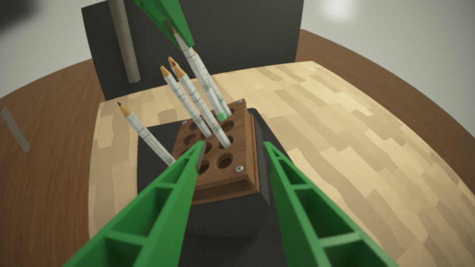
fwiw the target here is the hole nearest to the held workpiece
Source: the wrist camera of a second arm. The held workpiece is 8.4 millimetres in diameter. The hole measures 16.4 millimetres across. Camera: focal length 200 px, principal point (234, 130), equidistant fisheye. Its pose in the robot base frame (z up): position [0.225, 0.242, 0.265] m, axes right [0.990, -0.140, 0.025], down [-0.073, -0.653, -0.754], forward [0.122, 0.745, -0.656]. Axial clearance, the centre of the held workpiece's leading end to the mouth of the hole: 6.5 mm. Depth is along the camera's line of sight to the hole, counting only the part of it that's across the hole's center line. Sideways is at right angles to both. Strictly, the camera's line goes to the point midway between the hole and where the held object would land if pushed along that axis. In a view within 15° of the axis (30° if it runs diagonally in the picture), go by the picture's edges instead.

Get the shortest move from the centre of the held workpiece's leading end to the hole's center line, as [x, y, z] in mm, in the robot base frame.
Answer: [0.0, -4.6, 0.3]
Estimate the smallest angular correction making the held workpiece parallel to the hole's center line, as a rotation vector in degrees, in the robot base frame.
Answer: [-5, -5, -2]
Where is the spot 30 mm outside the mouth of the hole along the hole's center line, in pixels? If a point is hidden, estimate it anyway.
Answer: (212, 103)
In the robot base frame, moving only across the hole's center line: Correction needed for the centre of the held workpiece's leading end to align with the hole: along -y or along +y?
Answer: -y
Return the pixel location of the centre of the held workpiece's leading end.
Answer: (223, 119)
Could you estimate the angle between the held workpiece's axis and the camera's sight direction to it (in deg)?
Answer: 52°
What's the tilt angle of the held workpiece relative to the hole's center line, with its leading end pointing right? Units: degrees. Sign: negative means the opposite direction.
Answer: -3
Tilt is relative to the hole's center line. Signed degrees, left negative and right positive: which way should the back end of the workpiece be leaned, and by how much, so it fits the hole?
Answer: -3°
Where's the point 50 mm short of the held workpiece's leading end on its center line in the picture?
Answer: (202, 79)
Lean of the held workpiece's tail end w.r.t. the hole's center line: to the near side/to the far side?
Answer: Near side
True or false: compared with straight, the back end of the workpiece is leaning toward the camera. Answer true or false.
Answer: true
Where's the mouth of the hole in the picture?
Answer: (226, 126)
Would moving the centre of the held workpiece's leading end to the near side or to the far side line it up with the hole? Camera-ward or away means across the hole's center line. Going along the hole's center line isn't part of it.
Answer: Near side
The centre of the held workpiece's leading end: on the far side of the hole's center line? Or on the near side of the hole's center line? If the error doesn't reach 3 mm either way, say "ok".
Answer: Far side
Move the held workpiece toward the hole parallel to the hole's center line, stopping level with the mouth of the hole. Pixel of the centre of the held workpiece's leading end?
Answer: (225, 123)
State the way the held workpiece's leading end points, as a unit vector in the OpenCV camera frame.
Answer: [0.32, 0.67, 0.67]
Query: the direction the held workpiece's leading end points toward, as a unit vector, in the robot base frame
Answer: [0.35, 0.02, -0.93]
